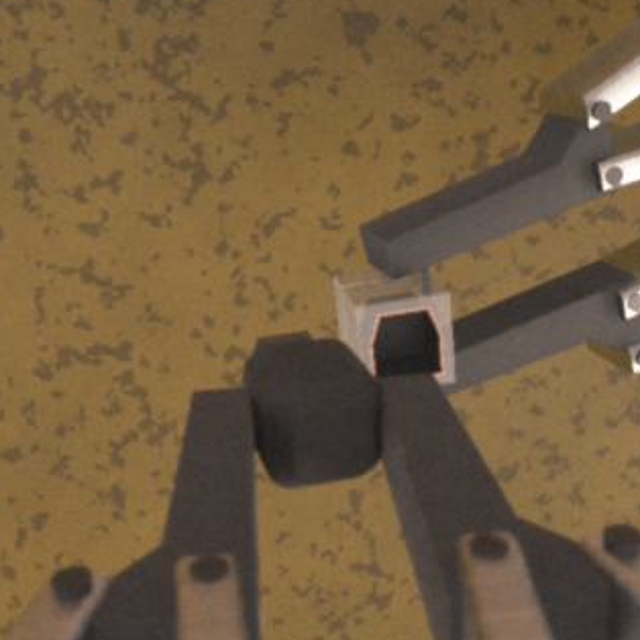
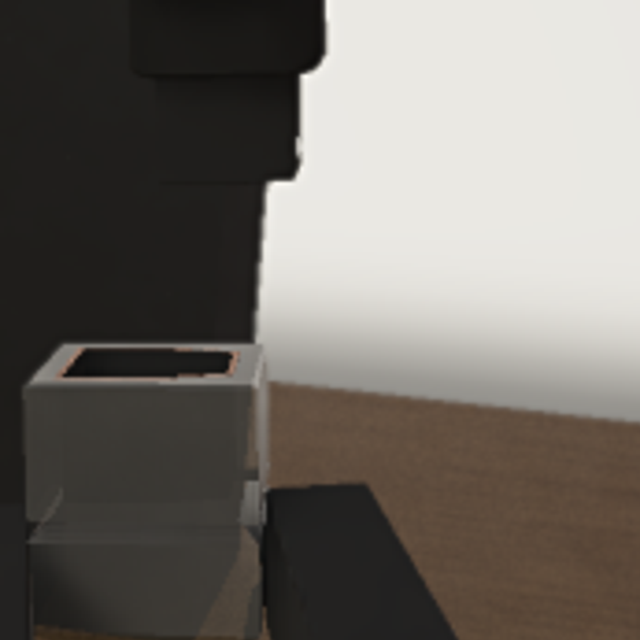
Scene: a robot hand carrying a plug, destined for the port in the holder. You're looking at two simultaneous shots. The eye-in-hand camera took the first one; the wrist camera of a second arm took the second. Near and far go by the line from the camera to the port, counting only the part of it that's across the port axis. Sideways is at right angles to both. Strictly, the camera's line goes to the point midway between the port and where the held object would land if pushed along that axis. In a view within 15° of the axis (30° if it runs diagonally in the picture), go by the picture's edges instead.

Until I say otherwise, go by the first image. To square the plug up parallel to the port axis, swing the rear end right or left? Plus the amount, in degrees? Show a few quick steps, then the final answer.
Tip at (284, 368)
30 mm back along its center line: (330, 440)
If it were straight, that would be at (312, 443)
The difference has a component of 17.6 px right
At about 6.4 px/mm, that's 17.6 / 6.4 = 2.8 mm
Its rear end leans asin(2.8 / 30) = 5° that way, so its tip points left
Final answer: Left, 5°

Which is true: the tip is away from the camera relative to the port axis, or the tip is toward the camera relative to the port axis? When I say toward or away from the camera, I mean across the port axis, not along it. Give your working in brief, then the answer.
The first image: tip at (284, 368), port at (406, 345)
The second image: tip at (233, 173), port at (151, 363)
Let g be the gap along the axis, d the offset away from the first image's camera, and s the offset to the right in the first image
s ≈ -22.9 mm
In the first image it looks -9.6 mm out along the axis: 0.45 g + 0.89 d + 0.11 s = -9.6
In the second image it looks 19.7 mm out along the axis: 0.98 g - 0.05 d - 0.18 s = 19.7
Solving: g = 15.1 mm, d = -15.6 mm
Final answer: Toward
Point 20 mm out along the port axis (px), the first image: (435, 385)
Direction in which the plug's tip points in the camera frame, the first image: [-0.24, -0.26, 0.93]
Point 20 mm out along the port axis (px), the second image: (146, 144)
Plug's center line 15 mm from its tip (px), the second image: (229, 30)
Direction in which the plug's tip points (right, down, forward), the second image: [0.04, 0.98, 0.20]
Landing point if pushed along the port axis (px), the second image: (235, 315)
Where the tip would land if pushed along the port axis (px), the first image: (273, 338)
